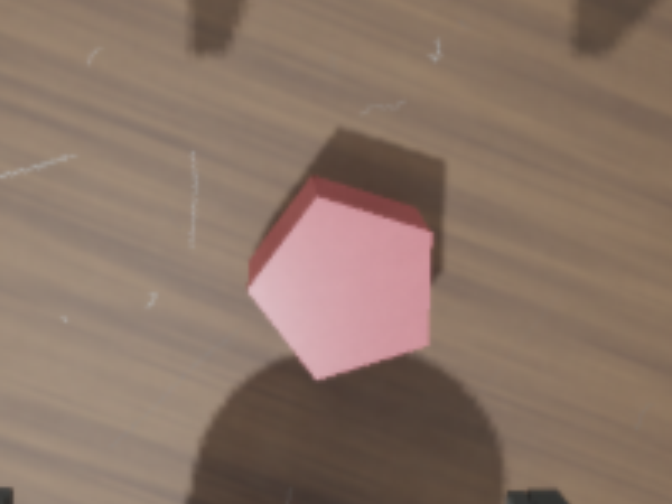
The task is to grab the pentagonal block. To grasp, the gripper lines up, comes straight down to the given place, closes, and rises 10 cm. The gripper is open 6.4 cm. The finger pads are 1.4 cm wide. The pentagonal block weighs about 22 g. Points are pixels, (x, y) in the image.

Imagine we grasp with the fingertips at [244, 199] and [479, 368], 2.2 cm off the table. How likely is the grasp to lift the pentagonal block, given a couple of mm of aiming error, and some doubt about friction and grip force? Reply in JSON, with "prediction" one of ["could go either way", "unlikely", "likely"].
{"prediction": "could go either way"}
